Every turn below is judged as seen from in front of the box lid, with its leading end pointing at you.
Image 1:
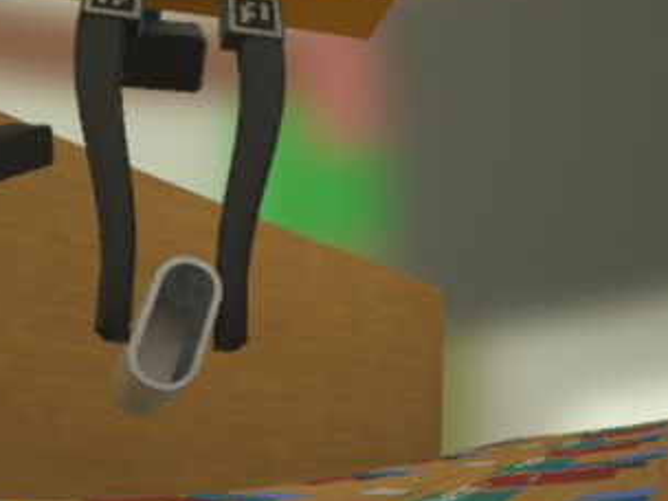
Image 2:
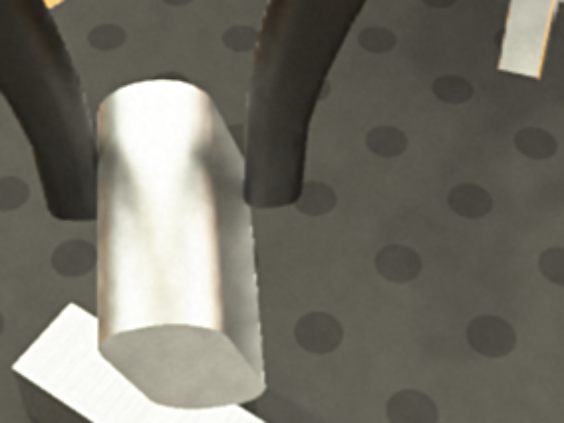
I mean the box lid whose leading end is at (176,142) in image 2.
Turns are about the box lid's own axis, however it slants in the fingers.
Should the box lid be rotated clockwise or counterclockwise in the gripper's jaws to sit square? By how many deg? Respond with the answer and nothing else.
15° counterclockwise
